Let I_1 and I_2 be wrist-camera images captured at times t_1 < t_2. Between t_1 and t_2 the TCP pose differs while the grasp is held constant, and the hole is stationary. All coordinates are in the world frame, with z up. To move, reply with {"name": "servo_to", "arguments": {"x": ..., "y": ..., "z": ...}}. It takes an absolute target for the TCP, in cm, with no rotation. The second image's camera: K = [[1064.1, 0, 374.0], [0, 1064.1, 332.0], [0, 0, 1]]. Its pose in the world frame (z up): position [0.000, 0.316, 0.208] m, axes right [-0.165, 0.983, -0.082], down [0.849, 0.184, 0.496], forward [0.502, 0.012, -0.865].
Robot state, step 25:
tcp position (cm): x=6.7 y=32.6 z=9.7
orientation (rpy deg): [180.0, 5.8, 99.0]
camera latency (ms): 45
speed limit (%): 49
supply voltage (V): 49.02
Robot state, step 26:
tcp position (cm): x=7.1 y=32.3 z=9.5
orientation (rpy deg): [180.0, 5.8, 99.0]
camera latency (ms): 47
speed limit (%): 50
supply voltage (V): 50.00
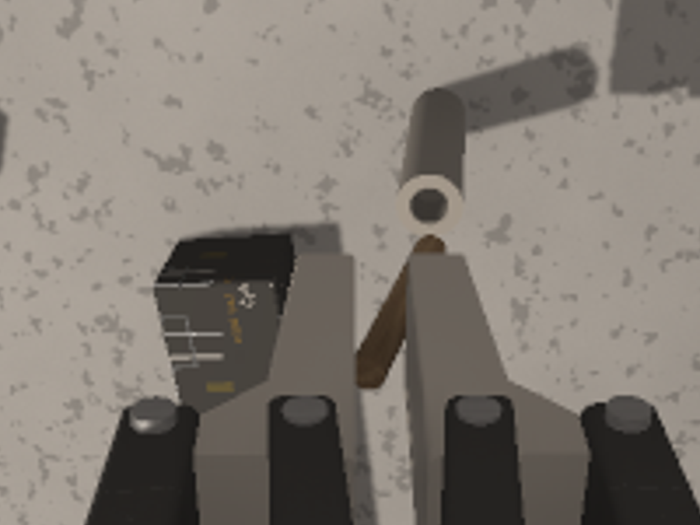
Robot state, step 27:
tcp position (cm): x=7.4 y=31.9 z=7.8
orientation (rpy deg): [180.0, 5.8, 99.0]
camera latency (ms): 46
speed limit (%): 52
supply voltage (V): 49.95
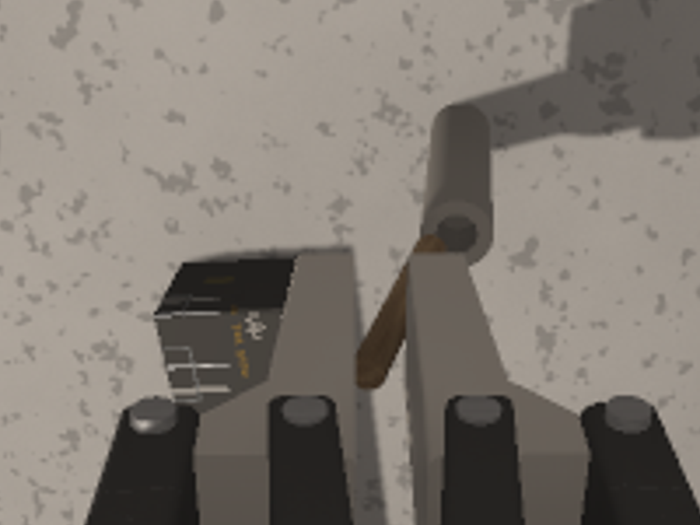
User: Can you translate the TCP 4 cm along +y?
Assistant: {"name": "servo_to", "arguments": {"x": 7.4, "y": 35.9, "z": 7.8}}
